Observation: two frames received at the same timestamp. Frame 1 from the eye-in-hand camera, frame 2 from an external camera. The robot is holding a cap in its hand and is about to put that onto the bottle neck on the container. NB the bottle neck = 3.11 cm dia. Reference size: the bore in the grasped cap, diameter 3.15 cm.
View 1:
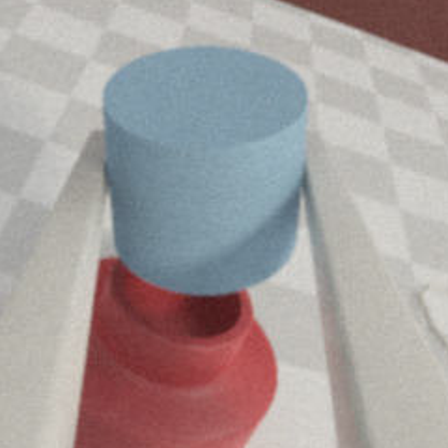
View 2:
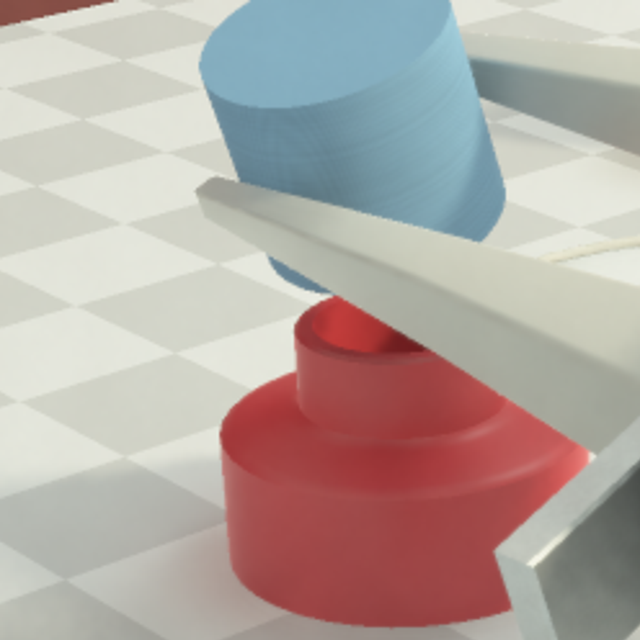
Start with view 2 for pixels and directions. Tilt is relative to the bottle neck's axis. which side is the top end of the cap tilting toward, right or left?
left
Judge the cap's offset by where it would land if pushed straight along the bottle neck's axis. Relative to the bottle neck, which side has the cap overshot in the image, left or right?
Left
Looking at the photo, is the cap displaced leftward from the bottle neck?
Yes
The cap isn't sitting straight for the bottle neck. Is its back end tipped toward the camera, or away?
Toward
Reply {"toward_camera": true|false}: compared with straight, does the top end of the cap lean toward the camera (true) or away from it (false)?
{"toward_camera": true}
